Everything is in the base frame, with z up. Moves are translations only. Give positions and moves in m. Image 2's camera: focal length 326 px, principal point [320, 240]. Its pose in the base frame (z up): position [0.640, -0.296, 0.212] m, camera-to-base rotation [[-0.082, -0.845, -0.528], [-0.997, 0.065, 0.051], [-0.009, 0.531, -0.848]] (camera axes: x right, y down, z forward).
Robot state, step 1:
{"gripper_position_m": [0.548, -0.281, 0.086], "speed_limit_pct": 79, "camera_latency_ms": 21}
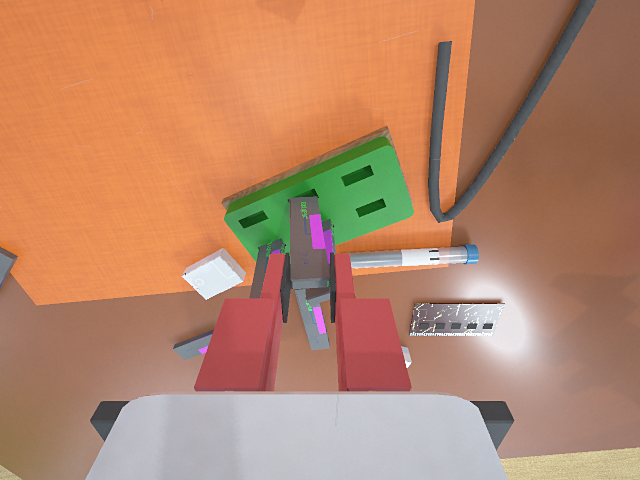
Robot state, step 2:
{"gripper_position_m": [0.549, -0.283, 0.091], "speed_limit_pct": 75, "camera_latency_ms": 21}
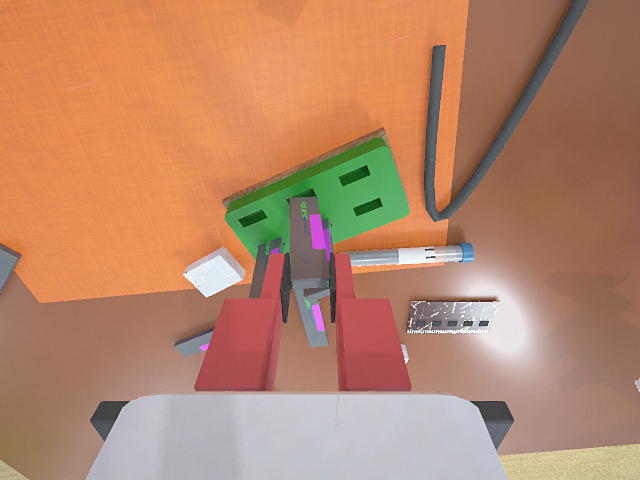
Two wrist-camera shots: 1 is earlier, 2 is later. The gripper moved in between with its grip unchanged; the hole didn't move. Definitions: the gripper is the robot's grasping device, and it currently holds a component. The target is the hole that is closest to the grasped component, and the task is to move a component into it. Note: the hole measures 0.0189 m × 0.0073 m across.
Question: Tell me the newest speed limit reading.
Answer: 75%
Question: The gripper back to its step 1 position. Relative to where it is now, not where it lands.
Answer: [-0.001, 0.002, -0.005]
